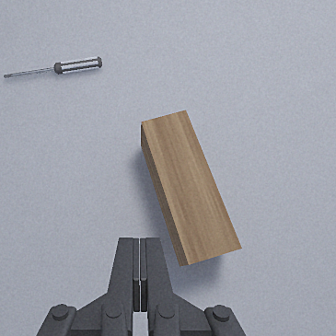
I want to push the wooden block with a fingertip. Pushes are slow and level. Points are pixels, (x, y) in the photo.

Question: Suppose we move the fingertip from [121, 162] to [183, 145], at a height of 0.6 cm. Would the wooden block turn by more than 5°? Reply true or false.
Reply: true
